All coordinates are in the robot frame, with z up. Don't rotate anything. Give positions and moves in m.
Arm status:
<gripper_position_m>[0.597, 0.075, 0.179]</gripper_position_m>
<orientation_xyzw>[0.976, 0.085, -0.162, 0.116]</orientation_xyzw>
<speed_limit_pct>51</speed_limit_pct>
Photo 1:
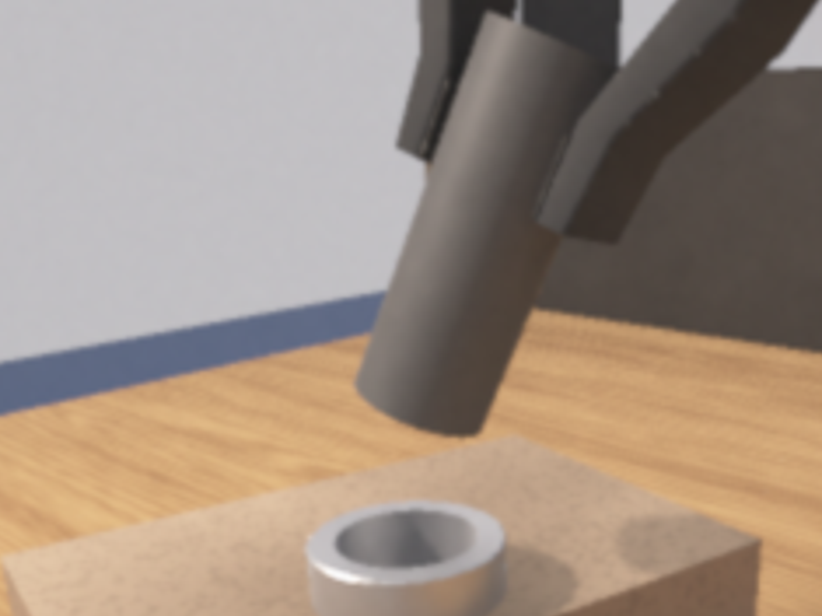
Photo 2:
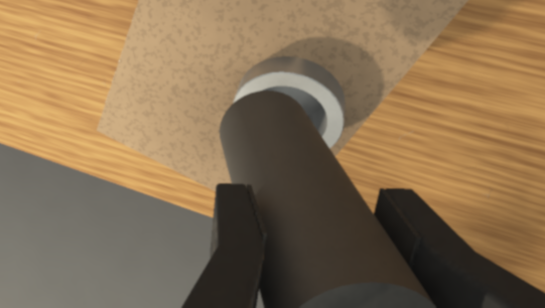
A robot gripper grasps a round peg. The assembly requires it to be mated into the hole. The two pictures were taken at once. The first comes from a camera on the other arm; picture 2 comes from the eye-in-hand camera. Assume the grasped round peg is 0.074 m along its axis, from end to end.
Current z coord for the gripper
0.179 m
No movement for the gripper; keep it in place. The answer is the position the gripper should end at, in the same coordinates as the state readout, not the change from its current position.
[0.597, 0.075, 0.179]
